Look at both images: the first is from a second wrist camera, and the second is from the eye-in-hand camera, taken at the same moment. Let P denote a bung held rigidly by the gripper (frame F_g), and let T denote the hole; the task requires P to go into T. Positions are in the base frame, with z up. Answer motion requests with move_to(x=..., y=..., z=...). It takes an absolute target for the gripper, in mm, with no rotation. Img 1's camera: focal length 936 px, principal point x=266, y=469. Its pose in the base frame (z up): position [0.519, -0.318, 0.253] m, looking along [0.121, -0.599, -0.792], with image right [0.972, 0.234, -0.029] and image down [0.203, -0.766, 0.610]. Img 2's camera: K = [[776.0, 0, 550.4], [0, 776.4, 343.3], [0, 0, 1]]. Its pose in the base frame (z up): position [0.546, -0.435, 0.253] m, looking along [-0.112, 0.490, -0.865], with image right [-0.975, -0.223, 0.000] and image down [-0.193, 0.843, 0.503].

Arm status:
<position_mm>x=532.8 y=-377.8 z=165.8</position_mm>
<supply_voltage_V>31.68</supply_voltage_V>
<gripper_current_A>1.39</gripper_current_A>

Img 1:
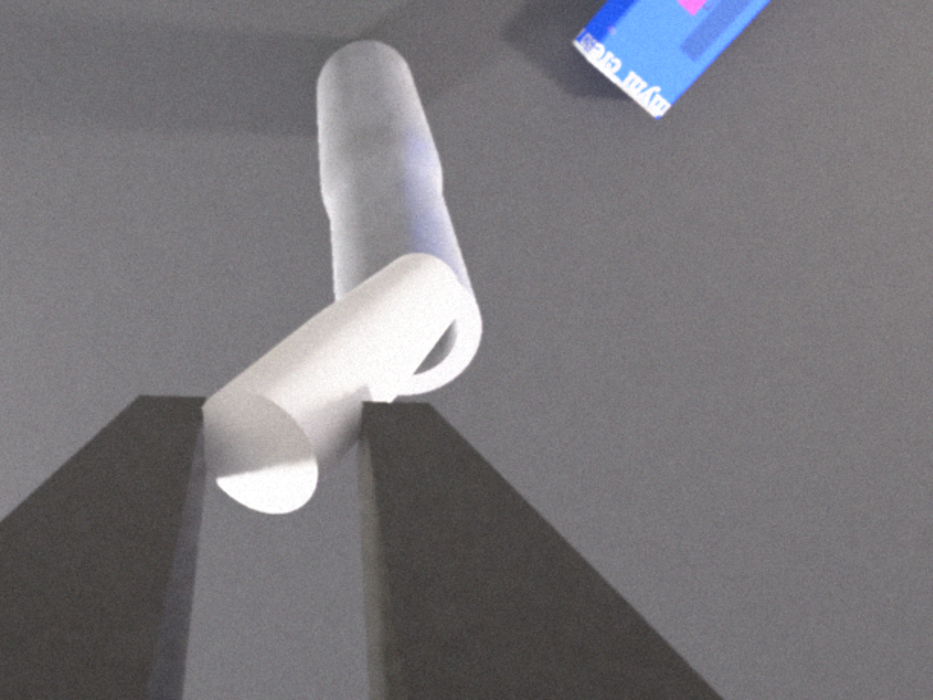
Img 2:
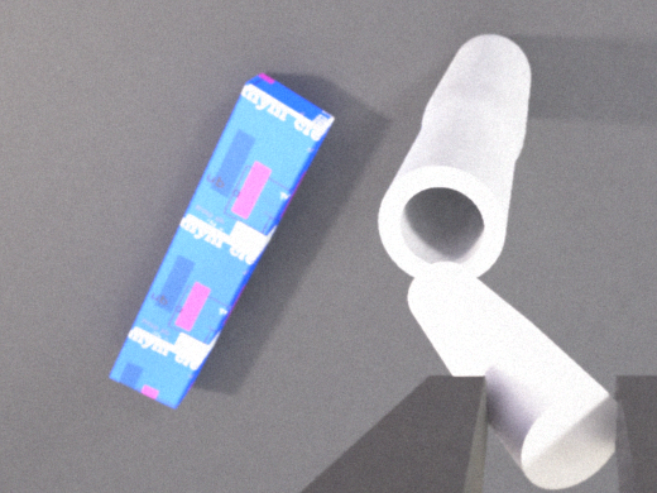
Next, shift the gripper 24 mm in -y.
move_to(x=532.8, y=-401.8, z=165.8)

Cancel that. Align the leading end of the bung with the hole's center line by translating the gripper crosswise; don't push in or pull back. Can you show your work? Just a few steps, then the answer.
Now at x=532.8 y=-377.8 z=165.8
Move by x=2.0 y=-9.6 z=0.0
x: 532.8 + 2.0 = 534.8
y: -377.8 - 9.6 = -387.4
z: 165.8 + 0.0 = 165.8
=> move_to(x=534.8, y=-387.4, z=165.8)
